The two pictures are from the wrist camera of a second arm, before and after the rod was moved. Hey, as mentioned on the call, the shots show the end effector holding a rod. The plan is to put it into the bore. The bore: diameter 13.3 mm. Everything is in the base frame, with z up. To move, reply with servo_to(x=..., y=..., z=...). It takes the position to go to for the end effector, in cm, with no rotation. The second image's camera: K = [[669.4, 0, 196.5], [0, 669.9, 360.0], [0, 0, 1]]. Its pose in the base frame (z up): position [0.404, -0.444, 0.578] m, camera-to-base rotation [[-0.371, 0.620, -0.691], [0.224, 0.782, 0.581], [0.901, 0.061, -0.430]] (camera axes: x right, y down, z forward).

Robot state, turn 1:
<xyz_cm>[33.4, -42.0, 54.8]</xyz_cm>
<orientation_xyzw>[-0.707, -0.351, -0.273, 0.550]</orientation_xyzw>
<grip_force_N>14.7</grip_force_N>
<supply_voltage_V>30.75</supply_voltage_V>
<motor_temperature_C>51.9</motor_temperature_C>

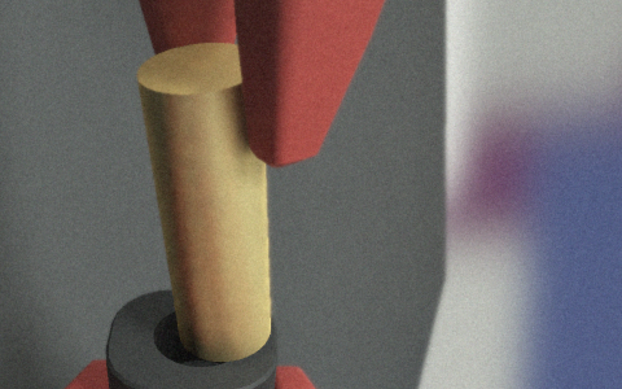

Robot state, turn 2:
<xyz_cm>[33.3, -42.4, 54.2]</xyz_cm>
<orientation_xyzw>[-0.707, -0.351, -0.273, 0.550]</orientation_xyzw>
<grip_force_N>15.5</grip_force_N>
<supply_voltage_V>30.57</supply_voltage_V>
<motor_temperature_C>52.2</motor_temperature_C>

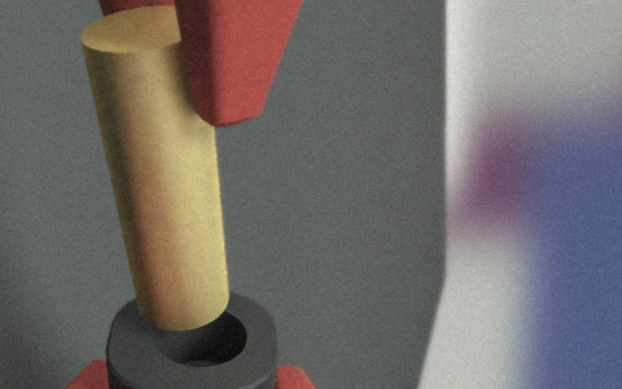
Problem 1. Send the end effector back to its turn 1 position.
servo_to(x=33.4, y=-42.0, z=54.8)
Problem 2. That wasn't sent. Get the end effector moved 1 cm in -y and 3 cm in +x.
servo_to(x=36.3, y=-43.4, z=54.2)
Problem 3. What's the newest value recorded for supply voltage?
30.57 V
